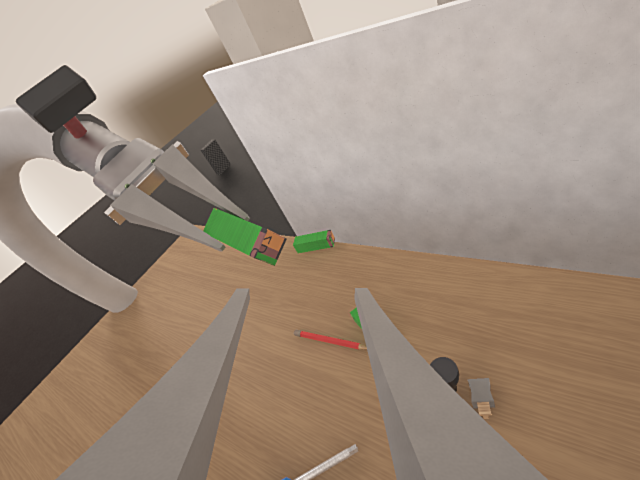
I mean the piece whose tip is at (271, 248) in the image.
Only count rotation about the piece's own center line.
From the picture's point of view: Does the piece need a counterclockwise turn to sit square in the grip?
no

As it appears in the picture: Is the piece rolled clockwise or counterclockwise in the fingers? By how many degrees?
19 deg counterclockwise

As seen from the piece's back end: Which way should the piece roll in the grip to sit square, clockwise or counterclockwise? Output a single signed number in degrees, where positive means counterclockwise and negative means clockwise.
19

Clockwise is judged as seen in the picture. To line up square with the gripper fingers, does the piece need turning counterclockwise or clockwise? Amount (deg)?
19 deg clockwise
